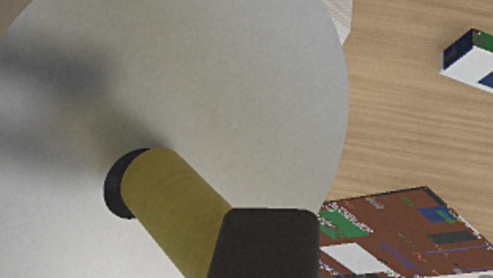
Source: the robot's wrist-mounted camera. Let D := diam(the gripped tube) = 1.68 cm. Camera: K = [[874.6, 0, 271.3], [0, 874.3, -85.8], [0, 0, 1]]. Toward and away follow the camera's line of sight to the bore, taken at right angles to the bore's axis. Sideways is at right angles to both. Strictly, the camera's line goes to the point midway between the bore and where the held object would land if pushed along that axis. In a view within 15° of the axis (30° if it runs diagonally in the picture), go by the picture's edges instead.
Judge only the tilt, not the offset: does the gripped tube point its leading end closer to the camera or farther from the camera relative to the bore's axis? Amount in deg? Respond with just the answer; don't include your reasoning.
3° closer
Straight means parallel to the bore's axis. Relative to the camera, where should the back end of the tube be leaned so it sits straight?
Toward the camera
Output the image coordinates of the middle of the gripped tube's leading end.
(153, 180)
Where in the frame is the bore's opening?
(138, 183)
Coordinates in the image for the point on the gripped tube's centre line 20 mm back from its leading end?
(190, 221)
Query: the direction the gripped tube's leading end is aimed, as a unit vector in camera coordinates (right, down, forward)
[-0.52, -0.20, 0.83]
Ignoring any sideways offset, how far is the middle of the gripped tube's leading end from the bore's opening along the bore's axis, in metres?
0.0007 m
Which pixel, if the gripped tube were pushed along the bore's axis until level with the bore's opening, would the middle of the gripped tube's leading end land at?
(152, 179)
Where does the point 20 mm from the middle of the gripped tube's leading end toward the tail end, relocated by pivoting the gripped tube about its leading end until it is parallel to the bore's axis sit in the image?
(190, 216)
